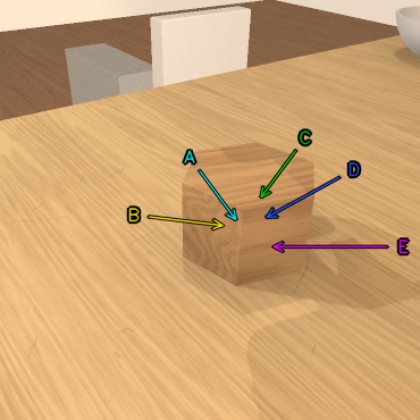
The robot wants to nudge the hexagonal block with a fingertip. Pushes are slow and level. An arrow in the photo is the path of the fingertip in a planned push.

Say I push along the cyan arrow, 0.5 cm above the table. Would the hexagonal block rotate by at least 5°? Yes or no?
No

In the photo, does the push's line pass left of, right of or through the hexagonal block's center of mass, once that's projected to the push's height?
Through it

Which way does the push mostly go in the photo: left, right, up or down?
down

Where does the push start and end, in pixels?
From (199, 170) to (235, 219)
